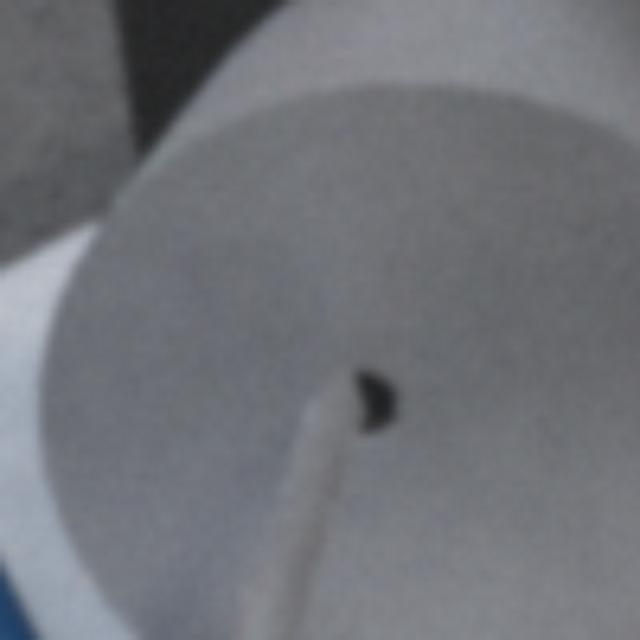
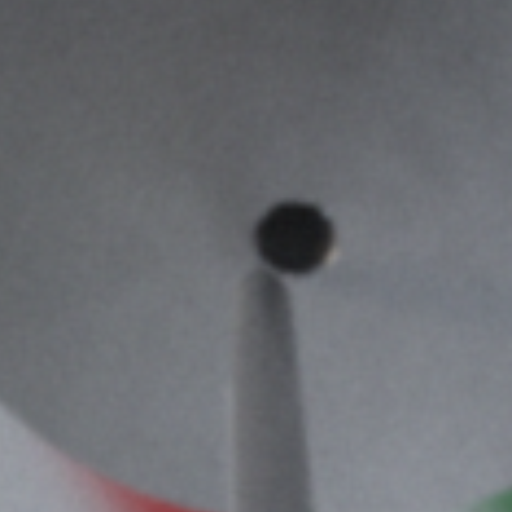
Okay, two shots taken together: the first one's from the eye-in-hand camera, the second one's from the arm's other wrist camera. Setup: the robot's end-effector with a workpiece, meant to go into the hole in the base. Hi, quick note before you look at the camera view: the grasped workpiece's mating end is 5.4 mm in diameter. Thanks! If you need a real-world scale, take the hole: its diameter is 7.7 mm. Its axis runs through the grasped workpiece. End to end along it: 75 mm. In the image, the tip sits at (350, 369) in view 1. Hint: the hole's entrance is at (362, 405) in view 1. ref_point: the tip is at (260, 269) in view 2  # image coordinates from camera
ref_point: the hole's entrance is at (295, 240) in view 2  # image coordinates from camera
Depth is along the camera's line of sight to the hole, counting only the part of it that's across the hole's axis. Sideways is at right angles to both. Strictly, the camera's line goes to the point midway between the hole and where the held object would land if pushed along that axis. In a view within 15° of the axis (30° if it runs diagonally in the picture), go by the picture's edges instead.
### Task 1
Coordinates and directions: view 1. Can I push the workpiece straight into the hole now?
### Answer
No. Shift the workpiece 2 mm to the right and 4 mm further from the camera. Then guide it straight in.
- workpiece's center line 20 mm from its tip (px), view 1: (316, 472)
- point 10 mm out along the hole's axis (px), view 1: (347, 455)
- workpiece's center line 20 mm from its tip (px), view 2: (264, 355)
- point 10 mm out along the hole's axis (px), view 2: (300, 276)
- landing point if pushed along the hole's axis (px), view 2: (259, 268)
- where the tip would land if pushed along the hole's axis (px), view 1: (350, 368)
